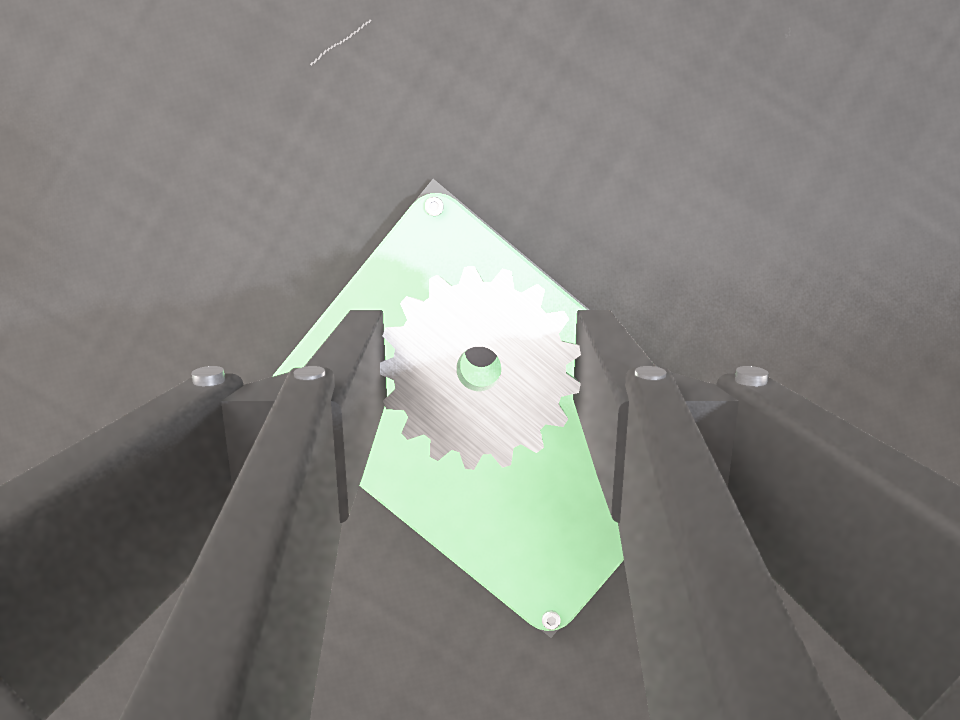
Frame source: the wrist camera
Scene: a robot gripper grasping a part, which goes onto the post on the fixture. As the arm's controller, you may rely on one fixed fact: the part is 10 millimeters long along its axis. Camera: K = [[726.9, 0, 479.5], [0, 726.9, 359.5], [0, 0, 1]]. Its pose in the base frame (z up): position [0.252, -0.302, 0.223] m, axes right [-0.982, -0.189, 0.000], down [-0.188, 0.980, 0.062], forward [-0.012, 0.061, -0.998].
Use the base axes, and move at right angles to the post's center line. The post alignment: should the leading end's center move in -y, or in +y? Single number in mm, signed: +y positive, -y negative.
-2.3
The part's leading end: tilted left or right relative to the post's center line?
Right
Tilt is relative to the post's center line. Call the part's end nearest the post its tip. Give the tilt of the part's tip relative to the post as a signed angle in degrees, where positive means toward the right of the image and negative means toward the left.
+3°
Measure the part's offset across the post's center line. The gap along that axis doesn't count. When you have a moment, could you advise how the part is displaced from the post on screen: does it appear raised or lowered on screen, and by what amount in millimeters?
Lowered, 2.3 mm
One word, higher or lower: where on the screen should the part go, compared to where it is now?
higher
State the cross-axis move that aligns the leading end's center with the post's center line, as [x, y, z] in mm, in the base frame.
[0.4, -2.3, 0.0]
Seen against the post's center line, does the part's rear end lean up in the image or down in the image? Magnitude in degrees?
0 degrees
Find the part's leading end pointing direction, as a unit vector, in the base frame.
[-0.05, -0.01, -1.00]
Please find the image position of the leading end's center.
(481, 365)
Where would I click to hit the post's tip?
(481, 350)
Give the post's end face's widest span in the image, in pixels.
34
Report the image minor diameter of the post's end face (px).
33
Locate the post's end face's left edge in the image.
(464, 350)
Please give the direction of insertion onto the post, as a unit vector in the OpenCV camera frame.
[0.00, -0.06, 1.00]
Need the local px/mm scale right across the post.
4.2
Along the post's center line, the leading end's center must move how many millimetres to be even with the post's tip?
Can't tell exactly when looking along the axis: about 5 to 23 mm. A look from the side would help.
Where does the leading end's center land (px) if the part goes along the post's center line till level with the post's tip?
(481, 360)
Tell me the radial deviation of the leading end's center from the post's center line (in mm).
2.3
